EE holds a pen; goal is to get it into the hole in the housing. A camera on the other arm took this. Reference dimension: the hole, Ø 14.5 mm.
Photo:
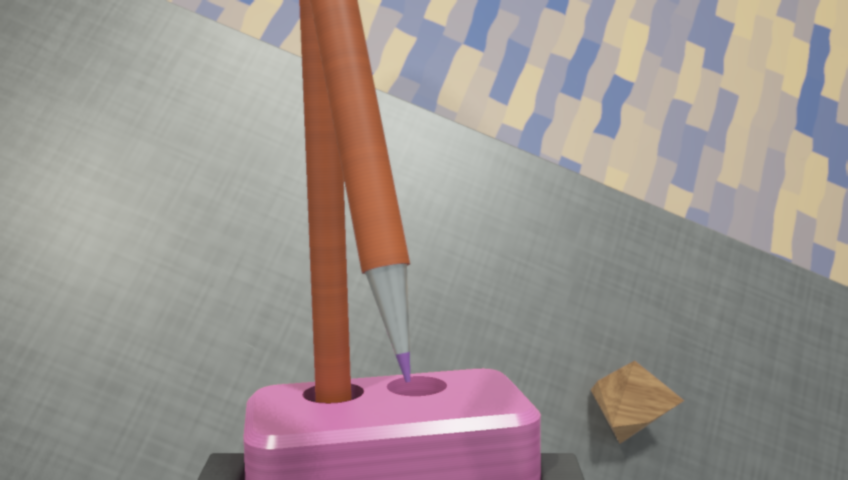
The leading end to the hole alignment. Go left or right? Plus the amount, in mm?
1.7 mm right

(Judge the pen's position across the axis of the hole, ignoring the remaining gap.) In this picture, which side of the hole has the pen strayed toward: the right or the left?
It has strayed toward the left.

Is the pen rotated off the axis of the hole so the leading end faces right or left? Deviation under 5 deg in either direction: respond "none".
right

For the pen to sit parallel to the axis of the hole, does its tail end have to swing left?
no

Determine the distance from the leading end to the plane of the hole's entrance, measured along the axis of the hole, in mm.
20.1

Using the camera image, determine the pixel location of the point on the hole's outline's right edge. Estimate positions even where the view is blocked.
(447, 385)

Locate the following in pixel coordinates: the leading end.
(408, 382)

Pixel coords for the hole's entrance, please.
(416, 385)

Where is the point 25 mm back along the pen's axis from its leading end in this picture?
(379, 235)

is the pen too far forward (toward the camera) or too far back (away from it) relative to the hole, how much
too far forward, 55.5 mm

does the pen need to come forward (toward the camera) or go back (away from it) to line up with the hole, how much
back, 55.5 mm

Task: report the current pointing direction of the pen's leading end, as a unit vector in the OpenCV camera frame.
[0.20, 0.97, -0.15]

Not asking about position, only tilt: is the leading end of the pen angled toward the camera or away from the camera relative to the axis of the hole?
toward

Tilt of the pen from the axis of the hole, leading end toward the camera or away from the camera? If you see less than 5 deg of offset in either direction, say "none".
toward
